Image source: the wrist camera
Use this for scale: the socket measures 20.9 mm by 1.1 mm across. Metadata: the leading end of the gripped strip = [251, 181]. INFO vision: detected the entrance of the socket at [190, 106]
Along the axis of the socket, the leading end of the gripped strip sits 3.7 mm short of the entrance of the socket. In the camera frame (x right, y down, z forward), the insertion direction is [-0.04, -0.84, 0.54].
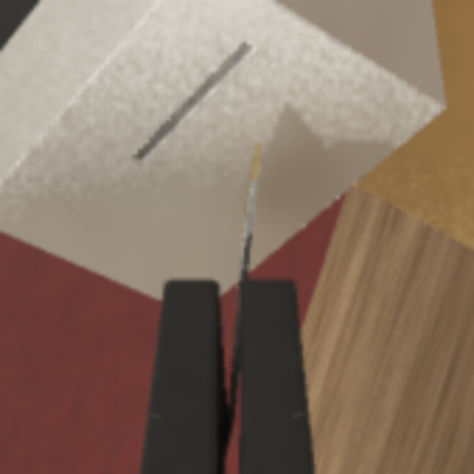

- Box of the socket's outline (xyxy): [133, 44, 252, 162]
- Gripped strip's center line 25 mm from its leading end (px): [232, 397]
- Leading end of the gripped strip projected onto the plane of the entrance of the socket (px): [251, 157]

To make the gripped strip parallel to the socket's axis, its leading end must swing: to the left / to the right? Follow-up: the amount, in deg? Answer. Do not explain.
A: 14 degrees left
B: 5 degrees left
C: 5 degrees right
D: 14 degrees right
B

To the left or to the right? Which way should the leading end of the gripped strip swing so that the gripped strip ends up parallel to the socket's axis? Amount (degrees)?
Left, 5 degrees

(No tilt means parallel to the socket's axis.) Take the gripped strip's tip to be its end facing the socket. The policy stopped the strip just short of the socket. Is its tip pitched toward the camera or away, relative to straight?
Its tip is pitched toward the camera.

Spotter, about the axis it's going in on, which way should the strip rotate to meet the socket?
Clockwise

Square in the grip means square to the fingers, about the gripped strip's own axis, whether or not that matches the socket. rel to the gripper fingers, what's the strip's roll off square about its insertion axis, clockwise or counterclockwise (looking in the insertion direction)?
clockwise

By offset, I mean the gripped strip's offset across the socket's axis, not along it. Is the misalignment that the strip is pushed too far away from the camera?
Yes

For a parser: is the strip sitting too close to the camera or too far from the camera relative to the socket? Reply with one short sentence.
It is too far from the camera.
